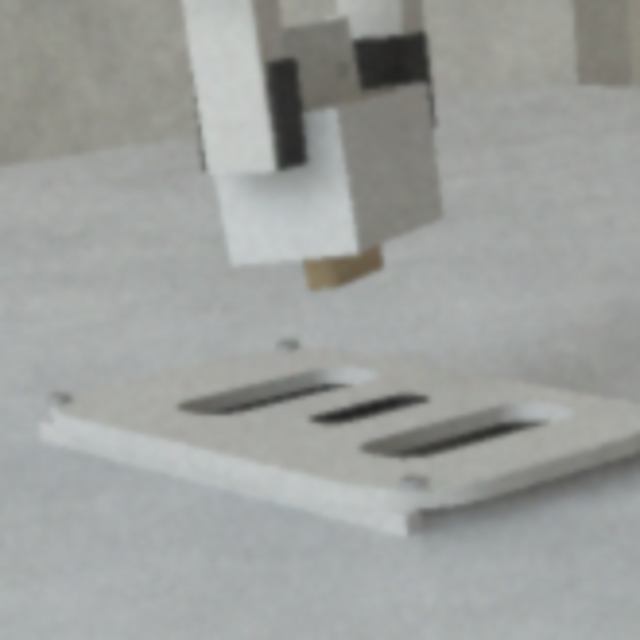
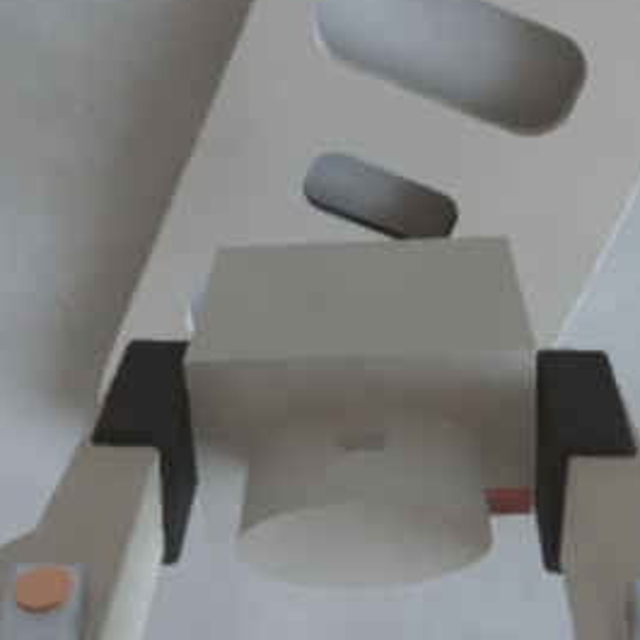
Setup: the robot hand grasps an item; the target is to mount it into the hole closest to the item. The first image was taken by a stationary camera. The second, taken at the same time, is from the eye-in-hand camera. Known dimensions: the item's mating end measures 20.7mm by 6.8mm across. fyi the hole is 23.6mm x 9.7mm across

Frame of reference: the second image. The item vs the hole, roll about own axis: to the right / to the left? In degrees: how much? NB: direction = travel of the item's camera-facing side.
26° left
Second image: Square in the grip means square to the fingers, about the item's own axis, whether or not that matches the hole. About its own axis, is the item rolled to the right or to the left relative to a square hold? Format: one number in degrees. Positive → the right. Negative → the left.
-4
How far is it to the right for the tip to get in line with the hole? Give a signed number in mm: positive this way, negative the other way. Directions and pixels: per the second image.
1.9
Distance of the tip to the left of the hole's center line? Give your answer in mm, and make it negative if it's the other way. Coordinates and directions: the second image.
1.9
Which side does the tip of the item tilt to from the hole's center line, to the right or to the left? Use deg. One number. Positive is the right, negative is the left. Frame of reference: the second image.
0
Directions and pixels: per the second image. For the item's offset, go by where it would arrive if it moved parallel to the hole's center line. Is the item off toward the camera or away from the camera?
away from the camera
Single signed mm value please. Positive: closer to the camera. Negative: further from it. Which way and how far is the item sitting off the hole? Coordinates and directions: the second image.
-3.7
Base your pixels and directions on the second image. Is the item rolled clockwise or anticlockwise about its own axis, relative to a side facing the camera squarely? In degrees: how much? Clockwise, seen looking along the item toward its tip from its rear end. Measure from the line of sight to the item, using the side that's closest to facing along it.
3° anticlockwise
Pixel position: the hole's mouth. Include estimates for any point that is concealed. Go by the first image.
(369, 408)
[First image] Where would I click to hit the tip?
(346, 279)
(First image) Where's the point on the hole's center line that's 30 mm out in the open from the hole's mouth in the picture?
(357, 238)
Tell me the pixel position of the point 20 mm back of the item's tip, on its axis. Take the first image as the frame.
(328, 165)
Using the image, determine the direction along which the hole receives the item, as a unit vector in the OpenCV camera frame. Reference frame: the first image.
[0.07, 0.99, 0.16]
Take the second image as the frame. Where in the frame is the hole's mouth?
(381, 201)
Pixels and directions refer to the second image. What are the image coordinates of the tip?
(367, 294)
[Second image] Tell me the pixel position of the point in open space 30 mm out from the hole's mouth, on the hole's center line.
(382, 296)
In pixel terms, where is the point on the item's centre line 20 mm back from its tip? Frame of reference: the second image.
(366, 388)
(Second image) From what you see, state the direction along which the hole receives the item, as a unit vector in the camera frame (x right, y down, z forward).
[-0.01, -0.28, 0.96]
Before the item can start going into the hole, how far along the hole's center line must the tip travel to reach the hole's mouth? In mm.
22.4 mm
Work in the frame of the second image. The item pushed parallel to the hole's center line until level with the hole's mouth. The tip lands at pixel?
(368, 224)
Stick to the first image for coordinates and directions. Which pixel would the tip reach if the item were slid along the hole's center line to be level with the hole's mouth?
(356, 405)
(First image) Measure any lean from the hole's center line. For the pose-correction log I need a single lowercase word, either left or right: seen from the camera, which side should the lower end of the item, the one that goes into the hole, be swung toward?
left
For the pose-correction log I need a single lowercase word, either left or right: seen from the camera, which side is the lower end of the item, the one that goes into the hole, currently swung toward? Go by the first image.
right
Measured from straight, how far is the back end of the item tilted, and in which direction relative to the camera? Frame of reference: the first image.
3°, away from the camera
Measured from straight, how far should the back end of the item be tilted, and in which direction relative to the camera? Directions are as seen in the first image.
3°, toward the camera
